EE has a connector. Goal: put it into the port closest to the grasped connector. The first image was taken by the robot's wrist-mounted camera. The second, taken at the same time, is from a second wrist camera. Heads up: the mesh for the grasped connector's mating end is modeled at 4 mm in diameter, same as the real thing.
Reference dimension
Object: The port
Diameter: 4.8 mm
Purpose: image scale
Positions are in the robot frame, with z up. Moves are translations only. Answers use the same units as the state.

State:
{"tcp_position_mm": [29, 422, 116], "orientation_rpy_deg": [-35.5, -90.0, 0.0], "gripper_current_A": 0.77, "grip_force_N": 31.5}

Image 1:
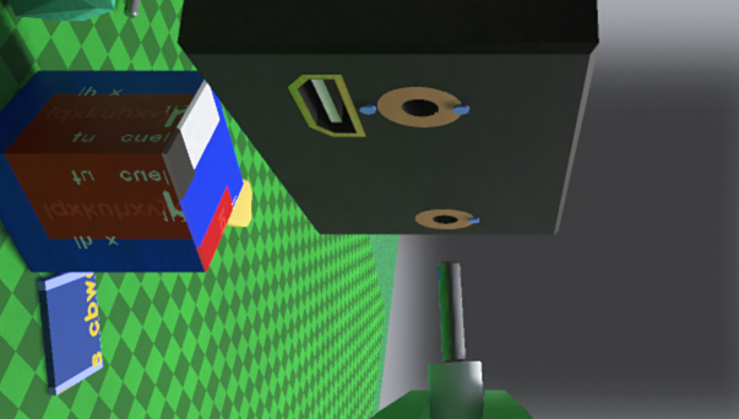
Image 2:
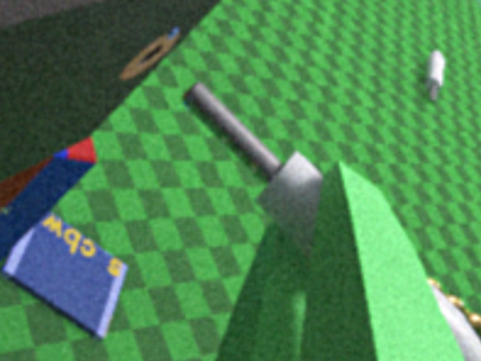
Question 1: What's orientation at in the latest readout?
[-35.5, -90.0, 0.0]
